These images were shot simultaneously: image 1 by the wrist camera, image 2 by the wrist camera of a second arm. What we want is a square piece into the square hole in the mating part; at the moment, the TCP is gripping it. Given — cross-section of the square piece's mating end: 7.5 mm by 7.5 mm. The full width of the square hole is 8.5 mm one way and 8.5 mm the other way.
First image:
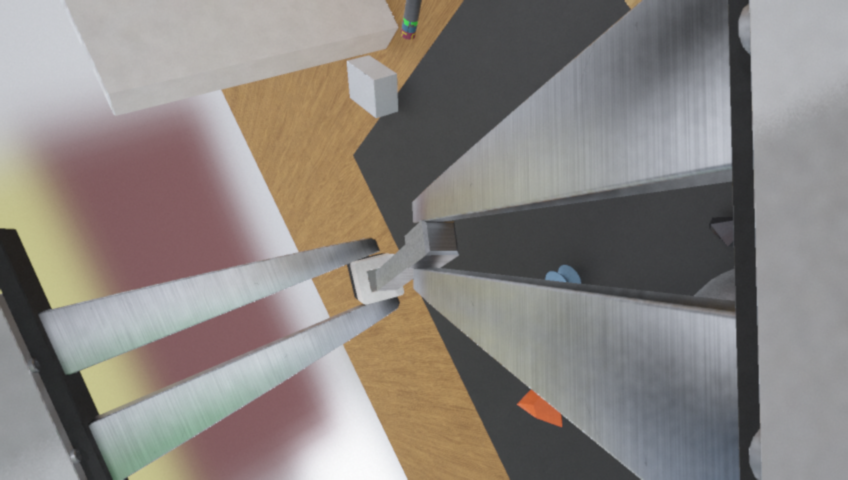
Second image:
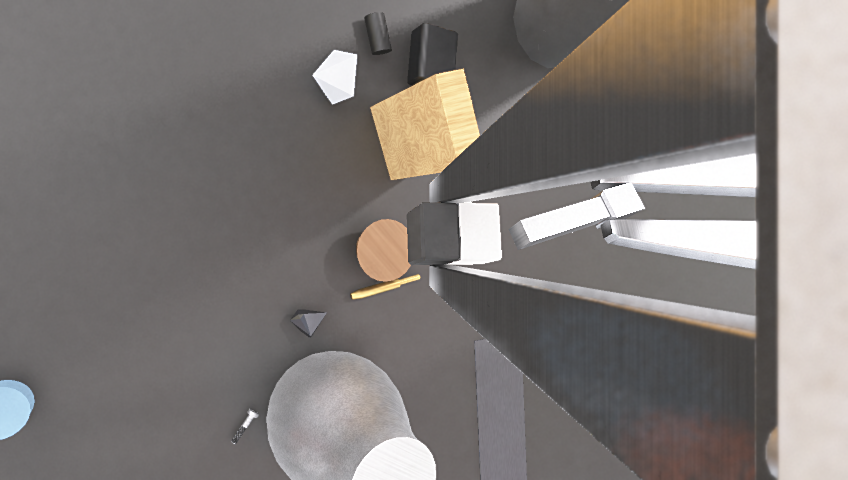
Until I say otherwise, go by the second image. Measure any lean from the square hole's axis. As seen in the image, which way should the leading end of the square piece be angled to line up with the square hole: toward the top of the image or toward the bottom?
top
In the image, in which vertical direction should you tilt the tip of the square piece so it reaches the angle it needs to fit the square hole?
Up
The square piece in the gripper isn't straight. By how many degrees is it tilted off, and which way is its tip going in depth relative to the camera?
12°, tip toward the camera
